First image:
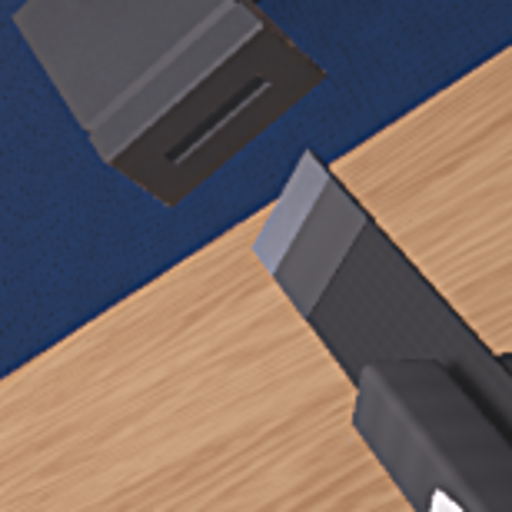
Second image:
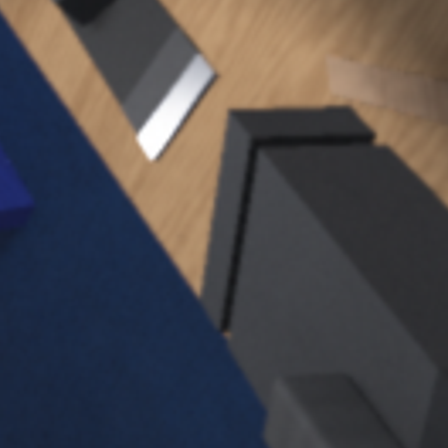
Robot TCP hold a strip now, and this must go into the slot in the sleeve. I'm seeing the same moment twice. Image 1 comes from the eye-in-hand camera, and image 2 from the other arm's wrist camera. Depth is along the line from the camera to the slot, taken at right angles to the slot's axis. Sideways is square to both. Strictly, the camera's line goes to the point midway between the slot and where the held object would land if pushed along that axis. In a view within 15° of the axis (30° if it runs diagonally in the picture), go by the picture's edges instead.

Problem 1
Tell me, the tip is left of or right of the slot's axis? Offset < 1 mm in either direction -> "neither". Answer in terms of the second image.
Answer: Left

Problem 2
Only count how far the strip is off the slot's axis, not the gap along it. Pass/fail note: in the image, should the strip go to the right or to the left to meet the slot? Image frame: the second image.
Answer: To the right

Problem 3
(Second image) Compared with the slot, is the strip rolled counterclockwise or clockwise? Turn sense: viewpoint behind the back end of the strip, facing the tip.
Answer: Counterclockwise
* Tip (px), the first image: (282, 200)
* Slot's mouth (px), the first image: (216, 120)
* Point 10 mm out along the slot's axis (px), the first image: (261, 176)
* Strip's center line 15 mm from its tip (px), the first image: (372, 312)
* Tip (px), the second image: (185, 117)
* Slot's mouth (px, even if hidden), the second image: (269, 203)
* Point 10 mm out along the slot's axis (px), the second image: (224, 144)
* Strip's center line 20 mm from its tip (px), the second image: (121, 26)
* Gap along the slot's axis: 15.6 mm
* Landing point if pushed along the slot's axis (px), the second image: (251, 206)
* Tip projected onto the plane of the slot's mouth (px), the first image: (208, 110)
